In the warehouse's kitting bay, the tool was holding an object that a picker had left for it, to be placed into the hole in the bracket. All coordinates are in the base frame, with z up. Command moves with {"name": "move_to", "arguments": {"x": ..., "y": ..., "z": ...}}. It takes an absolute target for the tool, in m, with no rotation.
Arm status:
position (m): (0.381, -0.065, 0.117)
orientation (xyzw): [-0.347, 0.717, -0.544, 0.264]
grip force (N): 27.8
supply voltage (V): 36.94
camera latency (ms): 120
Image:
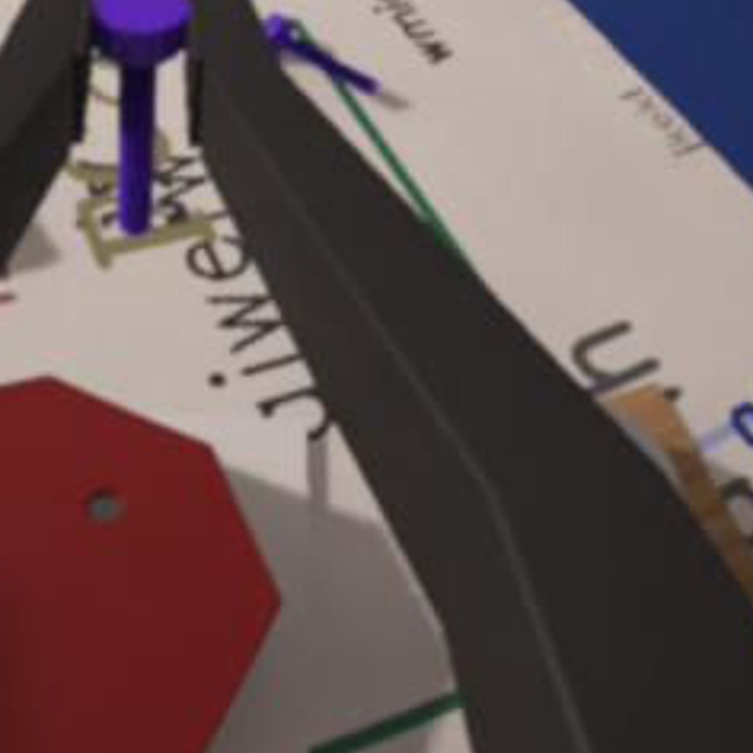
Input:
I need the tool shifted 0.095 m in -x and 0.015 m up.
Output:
{"name": "move_to", "arguments": {"x": 0.286, "y": -0.065, "z": 0.132}}
